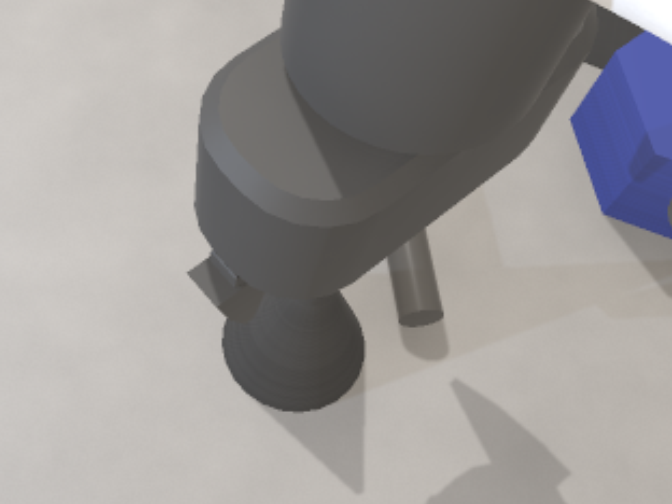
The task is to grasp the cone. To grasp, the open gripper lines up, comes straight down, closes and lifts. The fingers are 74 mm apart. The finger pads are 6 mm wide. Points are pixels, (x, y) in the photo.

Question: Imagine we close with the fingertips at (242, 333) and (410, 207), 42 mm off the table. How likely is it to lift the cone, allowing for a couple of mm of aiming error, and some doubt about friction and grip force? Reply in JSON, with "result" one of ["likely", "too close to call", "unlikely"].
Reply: {"result": "too close to call"}
